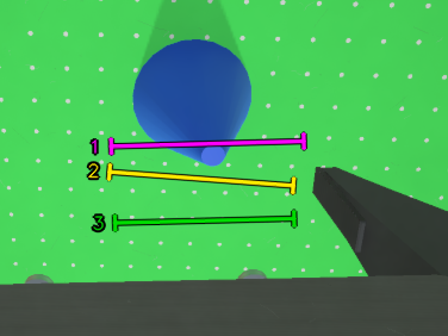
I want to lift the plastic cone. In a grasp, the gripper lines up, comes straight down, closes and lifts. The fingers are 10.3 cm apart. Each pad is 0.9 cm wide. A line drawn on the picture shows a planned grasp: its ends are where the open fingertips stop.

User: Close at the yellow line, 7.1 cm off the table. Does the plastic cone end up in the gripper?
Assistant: No
